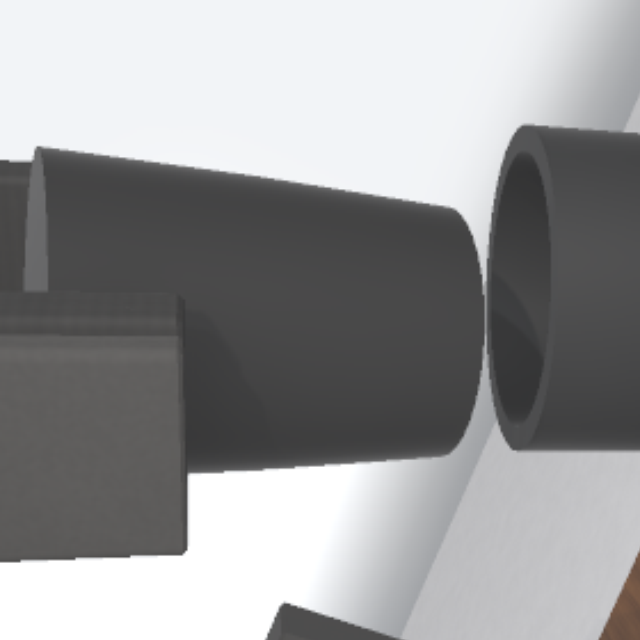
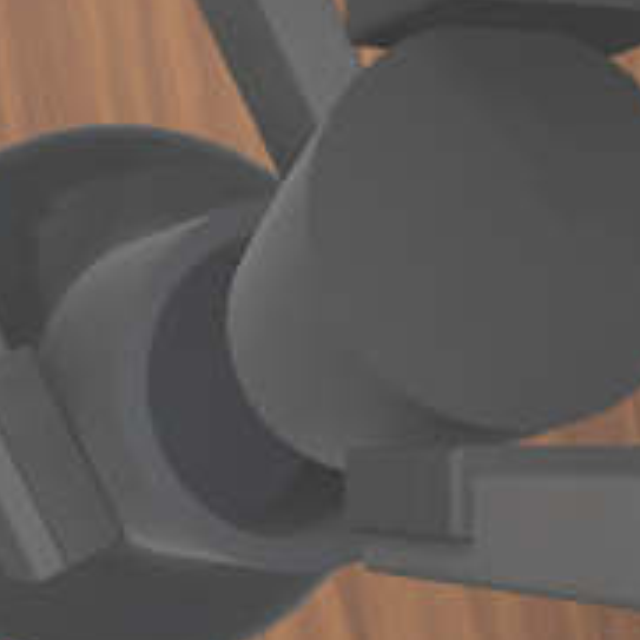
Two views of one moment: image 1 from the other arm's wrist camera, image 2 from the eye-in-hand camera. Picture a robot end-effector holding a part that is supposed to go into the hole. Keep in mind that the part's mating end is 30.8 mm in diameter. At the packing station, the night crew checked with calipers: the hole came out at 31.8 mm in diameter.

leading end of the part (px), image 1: (440,332)
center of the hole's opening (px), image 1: (517,289)
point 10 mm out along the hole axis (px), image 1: (431,286)
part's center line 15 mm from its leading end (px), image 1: (306,326)
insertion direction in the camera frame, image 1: [0.95, 0.01, 0.32]
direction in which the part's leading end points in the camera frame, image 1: [0.88, 0.01, 0.47]
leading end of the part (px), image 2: (370,329)
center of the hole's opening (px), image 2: (303,382)
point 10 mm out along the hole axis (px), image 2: (336,379)
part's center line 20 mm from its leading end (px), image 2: (431,283)
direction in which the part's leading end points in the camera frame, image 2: [-0.28, 0.17, 0.95]
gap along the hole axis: 9 mm
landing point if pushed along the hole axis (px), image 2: (338,334)
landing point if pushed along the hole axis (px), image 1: (522,334)

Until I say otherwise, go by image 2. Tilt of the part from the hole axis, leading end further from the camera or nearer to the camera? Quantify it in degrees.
further, 3.1°

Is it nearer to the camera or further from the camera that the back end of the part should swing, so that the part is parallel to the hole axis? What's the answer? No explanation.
further

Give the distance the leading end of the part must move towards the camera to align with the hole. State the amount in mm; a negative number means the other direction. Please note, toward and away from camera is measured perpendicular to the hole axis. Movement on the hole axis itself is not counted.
4

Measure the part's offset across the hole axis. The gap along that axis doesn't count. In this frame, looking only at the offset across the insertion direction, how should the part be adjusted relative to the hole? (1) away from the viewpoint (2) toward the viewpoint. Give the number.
2

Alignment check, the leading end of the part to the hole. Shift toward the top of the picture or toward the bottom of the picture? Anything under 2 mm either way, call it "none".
down

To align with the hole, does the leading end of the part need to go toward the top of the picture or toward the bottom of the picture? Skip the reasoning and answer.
down
